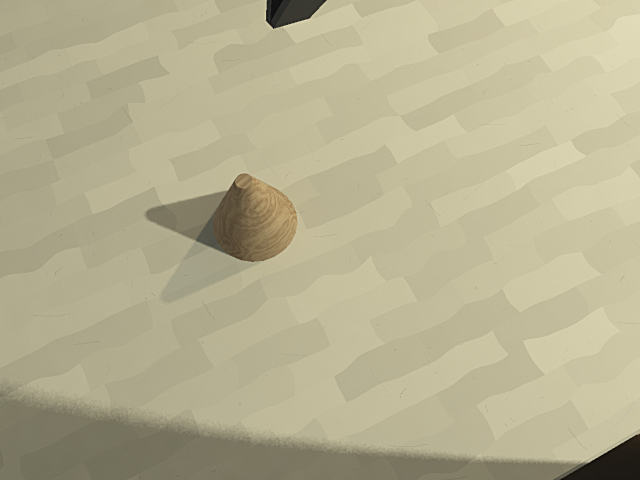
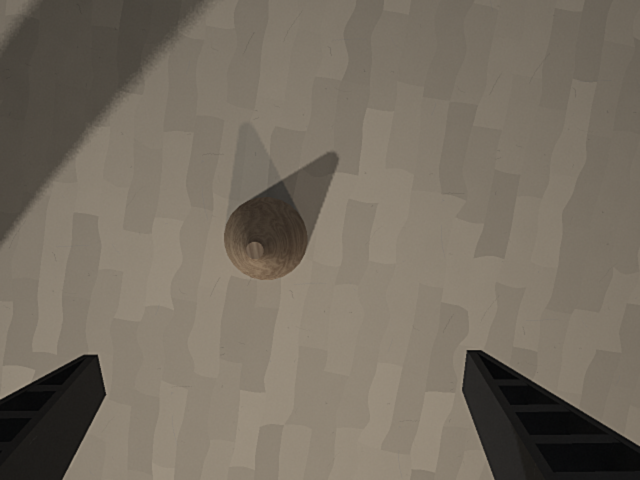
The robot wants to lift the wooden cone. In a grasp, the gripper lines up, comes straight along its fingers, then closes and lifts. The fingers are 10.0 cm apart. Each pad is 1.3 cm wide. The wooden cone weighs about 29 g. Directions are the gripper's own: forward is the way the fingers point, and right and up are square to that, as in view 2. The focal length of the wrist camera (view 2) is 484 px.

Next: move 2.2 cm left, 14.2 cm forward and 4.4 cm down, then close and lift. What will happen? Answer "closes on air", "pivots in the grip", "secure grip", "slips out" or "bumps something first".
closes on air

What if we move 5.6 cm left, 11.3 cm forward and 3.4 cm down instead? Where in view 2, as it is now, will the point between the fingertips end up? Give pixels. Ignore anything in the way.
[191, 292]

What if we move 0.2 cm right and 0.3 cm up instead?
[290, 364]

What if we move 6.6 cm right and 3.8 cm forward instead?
[480, 302]

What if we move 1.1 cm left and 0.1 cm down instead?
[244, 376]
